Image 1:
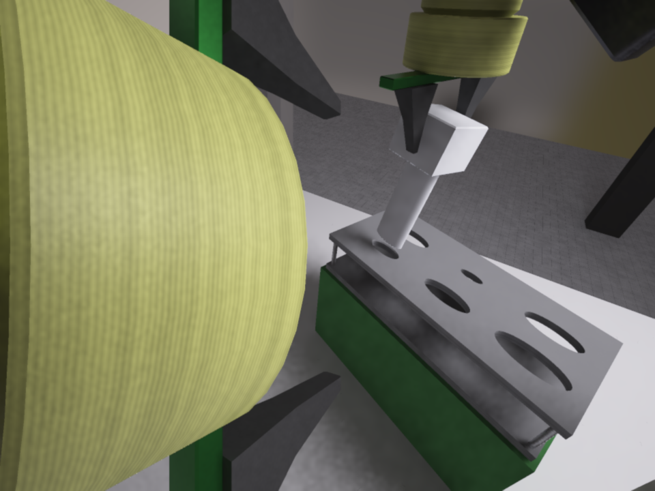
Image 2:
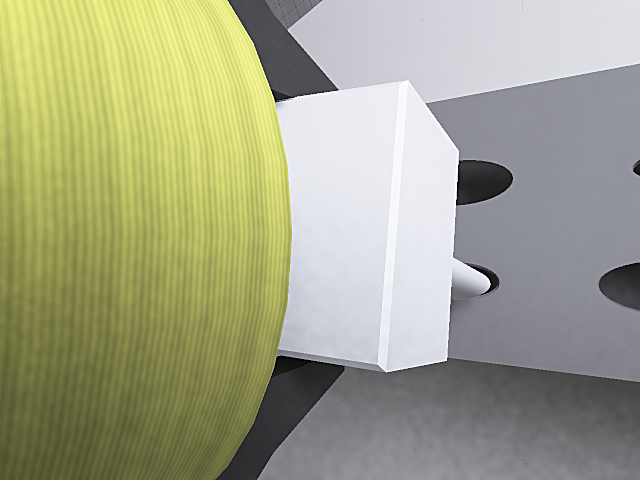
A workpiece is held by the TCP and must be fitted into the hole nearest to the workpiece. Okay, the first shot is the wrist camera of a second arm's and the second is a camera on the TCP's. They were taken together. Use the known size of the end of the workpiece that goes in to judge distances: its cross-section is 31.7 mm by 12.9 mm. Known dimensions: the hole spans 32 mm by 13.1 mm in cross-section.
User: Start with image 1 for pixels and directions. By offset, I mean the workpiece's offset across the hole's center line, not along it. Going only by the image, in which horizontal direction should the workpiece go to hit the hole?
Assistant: Leftward
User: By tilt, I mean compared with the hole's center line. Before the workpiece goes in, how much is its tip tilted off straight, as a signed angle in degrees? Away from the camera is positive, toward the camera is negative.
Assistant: -3°
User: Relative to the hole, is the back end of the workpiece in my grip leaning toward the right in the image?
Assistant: Yes
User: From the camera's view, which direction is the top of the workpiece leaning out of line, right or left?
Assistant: Right
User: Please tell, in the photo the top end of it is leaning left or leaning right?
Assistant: right
